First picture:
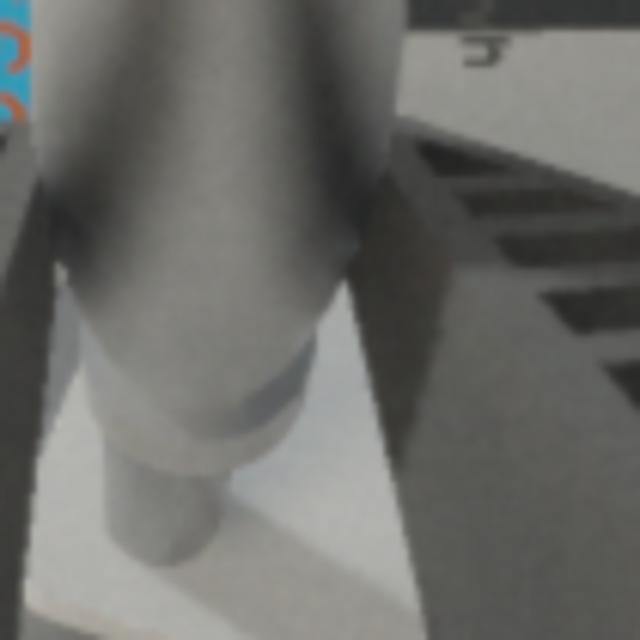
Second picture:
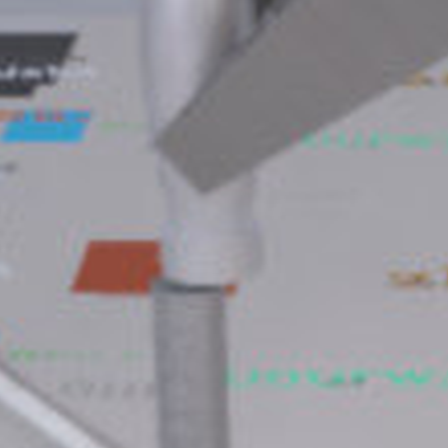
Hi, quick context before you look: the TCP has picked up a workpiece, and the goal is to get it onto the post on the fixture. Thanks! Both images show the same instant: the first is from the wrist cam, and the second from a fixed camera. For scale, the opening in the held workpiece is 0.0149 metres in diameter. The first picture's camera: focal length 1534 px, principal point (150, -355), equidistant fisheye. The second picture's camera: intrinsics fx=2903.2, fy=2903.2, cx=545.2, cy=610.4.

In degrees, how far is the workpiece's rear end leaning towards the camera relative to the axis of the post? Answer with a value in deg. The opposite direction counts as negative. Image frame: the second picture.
0.9
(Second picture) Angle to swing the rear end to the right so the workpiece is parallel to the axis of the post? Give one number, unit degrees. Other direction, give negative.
1.5
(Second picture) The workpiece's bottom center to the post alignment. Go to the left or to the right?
Left
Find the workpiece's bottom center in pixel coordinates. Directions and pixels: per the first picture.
(195, 374)
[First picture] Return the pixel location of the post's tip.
(179, 334)
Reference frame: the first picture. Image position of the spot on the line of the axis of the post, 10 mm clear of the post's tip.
(183, 290)
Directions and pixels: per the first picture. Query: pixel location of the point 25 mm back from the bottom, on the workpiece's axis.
(204, 247)
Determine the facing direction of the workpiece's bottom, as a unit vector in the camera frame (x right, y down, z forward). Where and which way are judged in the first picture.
[0.00, 0.76, 0.65]
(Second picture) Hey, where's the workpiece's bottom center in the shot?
(213, 270)
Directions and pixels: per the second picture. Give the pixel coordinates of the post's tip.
(188, 282)
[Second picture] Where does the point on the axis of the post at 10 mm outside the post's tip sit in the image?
(186, 233)
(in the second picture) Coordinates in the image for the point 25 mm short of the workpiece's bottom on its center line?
(206, 145)
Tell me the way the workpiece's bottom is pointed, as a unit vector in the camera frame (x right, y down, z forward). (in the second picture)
[0.01, 0.91, 0.43]
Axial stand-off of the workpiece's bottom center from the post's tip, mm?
2 mm
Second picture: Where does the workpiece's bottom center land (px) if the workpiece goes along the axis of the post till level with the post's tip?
(213, 280)
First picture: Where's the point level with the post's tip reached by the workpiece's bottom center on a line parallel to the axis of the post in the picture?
(194, 382)
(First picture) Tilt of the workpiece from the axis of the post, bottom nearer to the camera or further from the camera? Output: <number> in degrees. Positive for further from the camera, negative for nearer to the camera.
-1.3
